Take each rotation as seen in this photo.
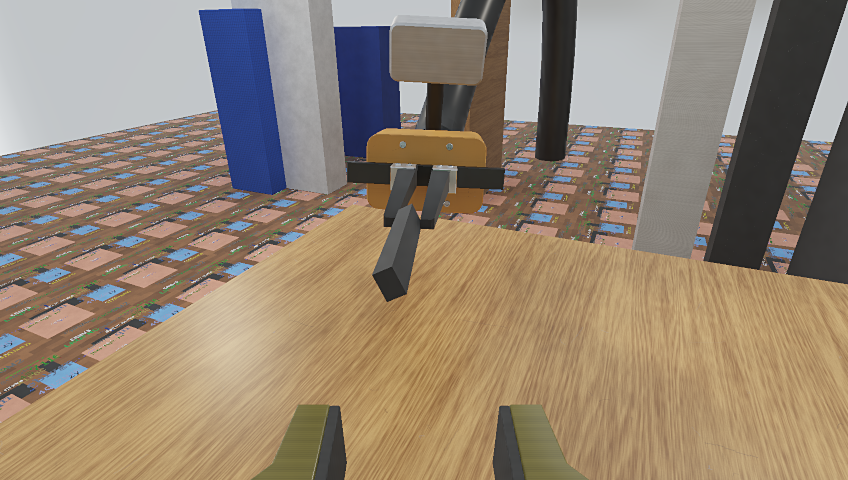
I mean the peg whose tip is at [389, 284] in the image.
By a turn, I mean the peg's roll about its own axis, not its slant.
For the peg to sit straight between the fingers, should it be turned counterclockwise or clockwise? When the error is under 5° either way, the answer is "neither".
clockwise

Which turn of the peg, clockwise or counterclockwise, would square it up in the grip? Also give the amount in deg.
clockwise, 28°
